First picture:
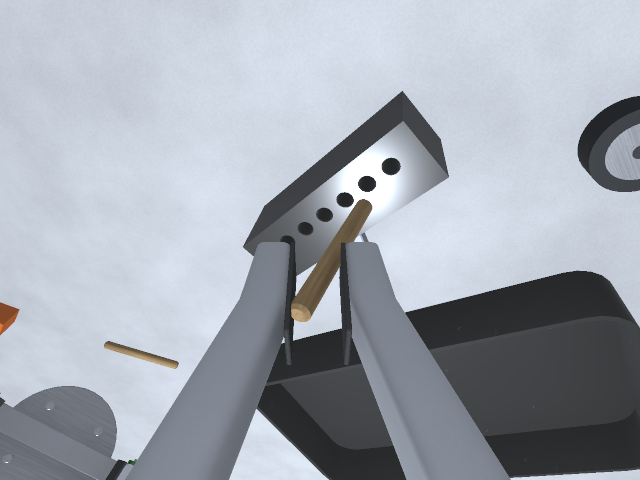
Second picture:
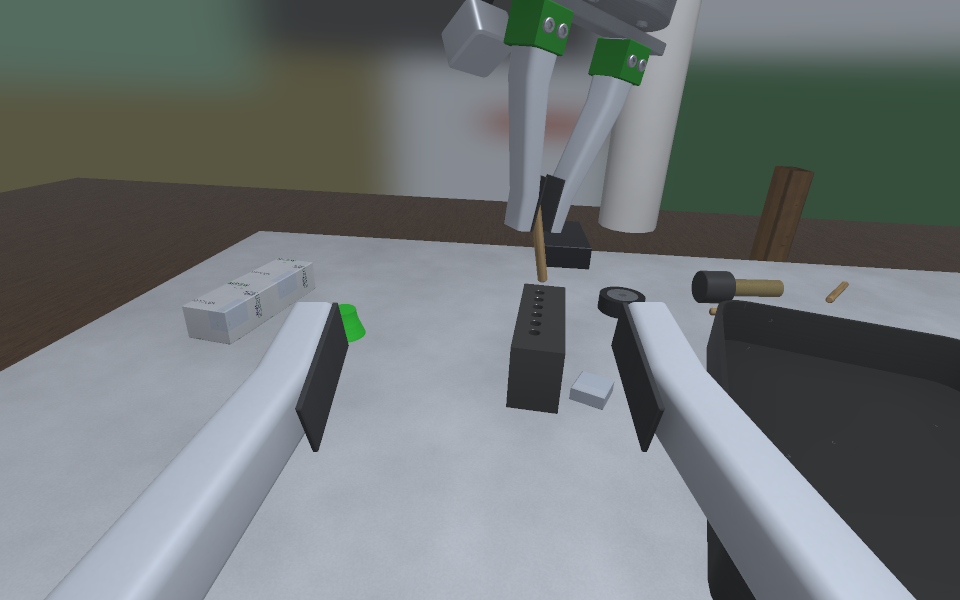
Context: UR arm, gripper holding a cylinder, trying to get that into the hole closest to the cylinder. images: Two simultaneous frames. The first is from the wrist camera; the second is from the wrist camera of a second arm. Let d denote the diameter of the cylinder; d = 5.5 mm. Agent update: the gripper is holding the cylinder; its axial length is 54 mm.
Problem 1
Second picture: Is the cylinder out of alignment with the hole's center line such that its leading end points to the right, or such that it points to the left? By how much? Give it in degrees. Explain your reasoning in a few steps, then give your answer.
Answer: Leading end at (542, 280)
30 mm back along its center line: (537, 230)
If it were straight, that would be at (548, 228)
The difference has a component of 10.0 px to the left
At about 1.9 px/mm, that's 10.0 / 1.9 = 5.3 mm
Its back end leans asin(5.3 / 30) = 10° that way, so its leading end points to the right
Answer: right, 10°
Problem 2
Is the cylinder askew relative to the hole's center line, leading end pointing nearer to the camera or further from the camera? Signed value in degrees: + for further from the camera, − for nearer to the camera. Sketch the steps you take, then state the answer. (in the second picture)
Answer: Leading end at (542, 280)
30 mm back along its center line: (537, 230)
If it were straight, that would be at (548, 228)
The difference has a component of 1.8 px nearer to the camera
At about 0.49 px/mm, that's 1.8 / 0.49 = 3.7 mm
Its back end leans asin(3.7 / 30) = 7° that way, so its leading end points further from the camera
Answer: 7
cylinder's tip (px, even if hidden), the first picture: (364, 205)
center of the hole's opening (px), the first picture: (367, 183)
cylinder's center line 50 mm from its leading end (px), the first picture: (304, 304)
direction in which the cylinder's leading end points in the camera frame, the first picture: [0.37, -0.52, 0.77]
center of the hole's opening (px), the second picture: (538, 299)
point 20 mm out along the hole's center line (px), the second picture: (541, 266)
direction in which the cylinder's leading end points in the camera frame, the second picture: [0.15, 0.86, 0.48]
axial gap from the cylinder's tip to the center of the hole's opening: 11.8 mm
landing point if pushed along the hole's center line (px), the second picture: (540, 300)
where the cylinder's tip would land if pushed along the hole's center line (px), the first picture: (367, 188)
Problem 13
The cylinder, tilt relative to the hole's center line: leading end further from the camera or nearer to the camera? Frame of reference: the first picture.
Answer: further
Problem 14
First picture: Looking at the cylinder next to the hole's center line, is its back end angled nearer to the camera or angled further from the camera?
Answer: nearer
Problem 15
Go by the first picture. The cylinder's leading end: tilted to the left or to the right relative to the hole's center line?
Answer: right
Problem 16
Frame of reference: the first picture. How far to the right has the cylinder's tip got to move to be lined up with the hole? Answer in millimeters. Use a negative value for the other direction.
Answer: -0.3
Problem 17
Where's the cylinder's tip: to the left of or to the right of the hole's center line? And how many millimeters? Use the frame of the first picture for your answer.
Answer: right, 0.3 mm
